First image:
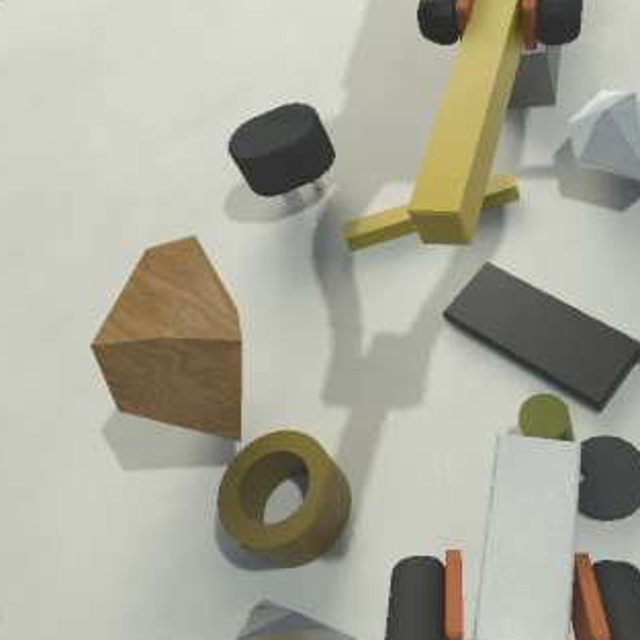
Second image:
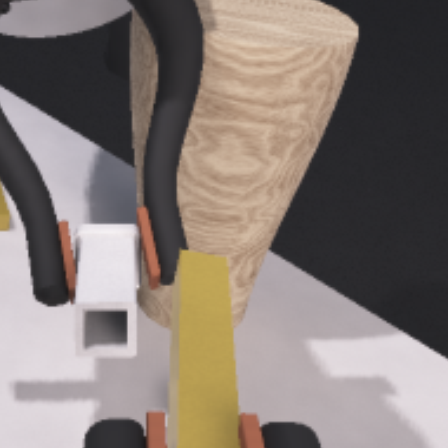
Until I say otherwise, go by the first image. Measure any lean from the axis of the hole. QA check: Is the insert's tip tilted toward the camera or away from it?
The tip is tilted 1.8° toward the camera.
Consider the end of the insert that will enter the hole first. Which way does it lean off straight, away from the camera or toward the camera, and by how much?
Toward the camera, 1.8°
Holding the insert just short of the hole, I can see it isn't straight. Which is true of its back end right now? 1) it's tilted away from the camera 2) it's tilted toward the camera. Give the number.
1
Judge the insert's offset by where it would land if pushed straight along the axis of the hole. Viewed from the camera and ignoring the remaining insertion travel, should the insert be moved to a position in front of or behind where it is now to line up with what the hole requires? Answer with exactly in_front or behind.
behind
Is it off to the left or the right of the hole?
left
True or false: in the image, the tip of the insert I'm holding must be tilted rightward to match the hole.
True
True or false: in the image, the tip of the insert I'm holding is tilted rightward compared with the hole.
False
